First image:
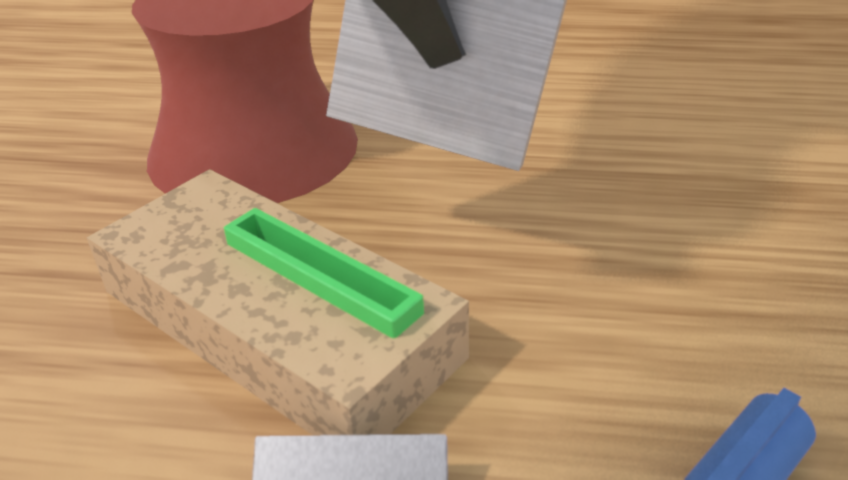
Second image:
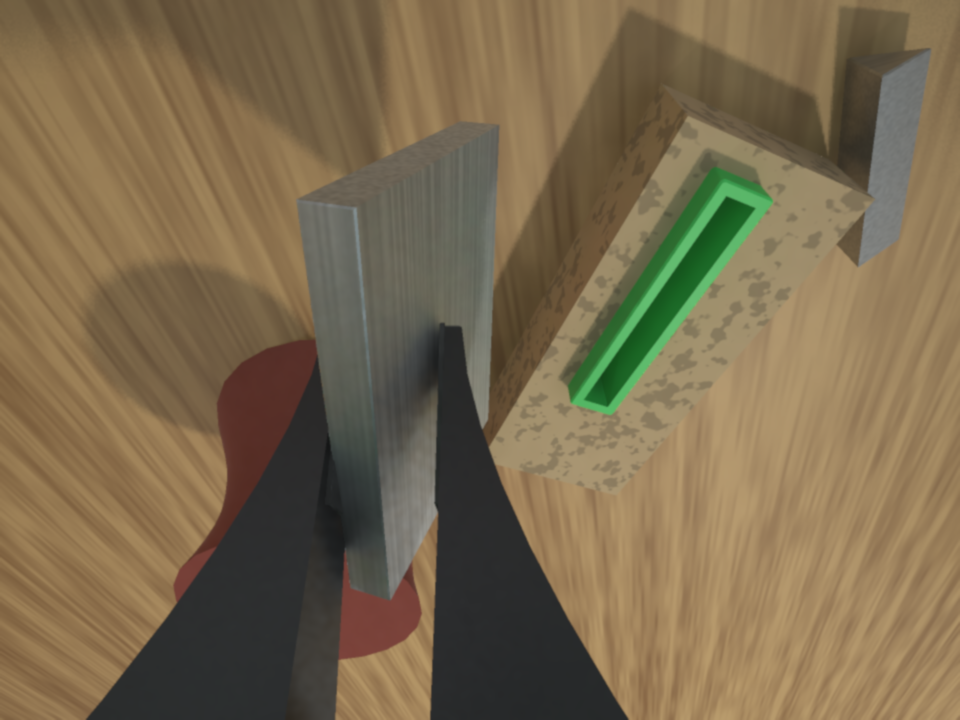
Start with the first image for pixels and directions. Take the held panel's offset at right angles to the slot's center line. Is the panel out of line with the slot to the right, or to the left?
right

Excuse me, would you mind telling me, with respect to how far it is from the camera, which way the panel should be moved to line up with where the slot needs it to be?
Nearer the camera

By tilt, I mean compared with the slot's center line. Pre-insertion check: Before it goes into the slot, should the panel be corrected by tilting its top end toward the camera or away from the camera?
Its top end should be tilted 14° toward the camera.

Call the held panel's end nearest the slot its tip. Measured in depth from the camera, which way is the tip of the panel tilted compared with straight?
Toward the camera

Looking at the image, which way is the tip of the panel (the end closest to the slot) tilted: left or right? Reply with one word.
left

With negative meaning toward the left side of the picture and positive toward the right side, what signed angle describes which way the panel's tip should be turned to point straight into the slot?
+15°

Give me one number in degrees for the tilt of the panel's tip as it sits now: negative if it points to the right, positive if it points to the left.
+15°
